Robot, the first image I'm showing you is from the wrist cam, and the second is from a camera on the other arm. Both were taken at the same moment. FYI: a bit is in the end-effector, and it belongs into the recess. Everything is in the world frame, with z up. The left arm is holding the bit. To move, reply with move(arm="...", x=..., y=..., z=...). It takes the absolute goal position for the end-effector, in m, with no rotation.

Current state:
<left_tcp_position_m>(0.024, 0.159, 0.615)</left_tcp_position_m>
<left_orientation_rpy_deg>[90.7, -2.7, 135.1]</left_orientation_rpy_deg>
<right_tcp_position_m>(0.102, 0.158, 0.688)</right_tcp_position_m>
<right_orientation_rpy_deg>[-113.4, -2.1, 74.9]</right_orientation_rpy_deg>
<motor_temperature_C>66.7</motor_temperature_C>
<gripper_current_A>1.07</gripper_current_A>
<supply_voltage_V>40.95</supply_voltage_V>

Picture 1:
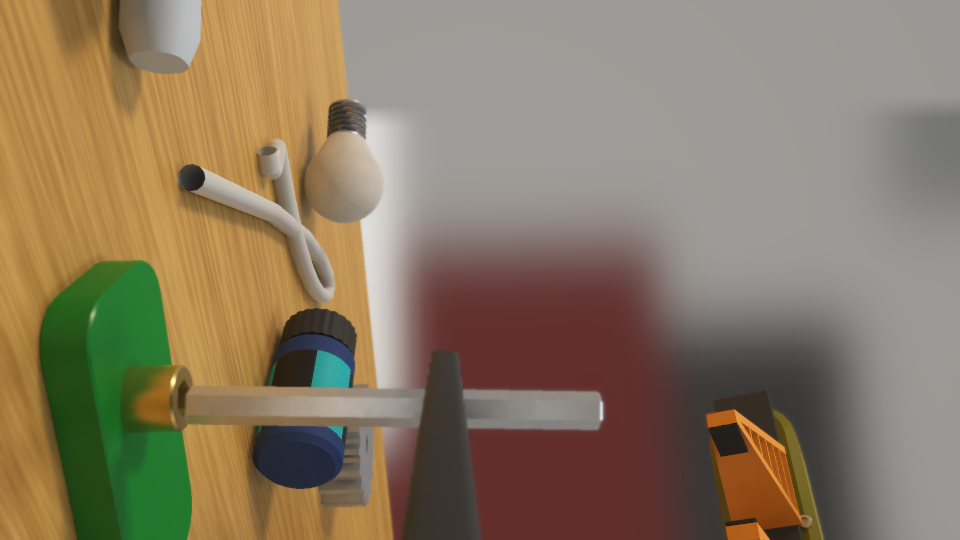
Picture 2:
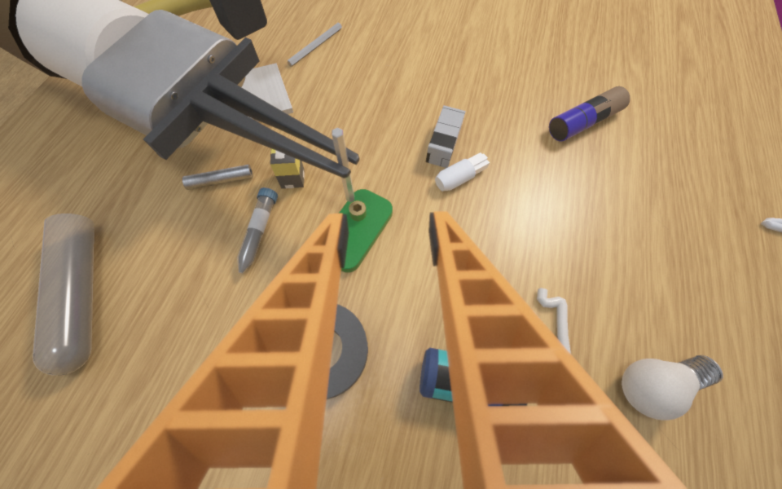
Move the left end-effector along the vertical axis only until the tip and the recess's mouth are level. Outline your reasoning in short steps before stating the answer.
Now at (0.024, 0.159, 0.615)
Move by (0.000, 0.000, -0.003)
x: 0.024 + 0.000 = 0.024
y: 0.159 + 0.000 = 0.159
z: 0.615 - 0.003 = 0.612
=> move(arm="left", x=0.024, y=0.159, z=0.612)
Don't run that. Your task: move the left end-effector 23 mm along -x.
move(arm="left", x=0.001, y=0.159, z=0.615)
